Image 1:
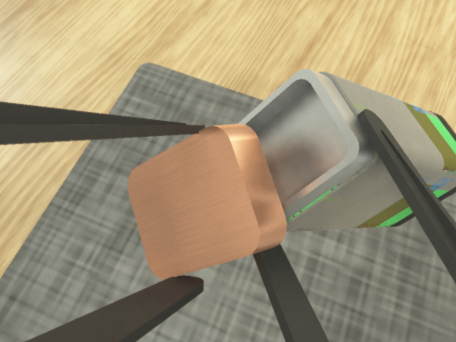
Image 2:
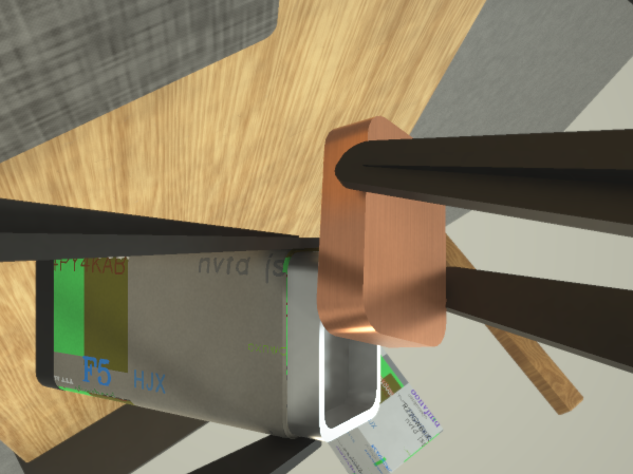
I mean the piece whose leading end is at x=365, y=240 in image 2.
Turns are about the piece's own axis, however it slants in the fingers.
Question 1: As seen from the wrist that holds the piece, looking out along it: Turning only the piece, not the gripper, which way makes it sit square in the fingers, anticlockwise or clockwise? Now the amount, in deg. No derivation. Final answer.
23 degrees clockwise
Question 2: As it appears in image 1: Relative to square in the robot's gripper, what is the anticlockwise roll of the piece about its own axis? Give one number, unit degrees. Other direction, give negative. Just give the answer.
+23
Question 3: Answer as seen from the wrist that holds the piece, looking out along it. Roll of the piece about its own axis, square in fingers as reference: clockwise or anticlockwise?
Anticlockwise
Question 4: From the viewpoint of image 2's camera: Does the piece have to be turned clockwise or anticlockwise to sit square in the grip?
Clockwise
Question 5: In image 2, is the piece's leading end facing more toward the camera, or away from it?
Away
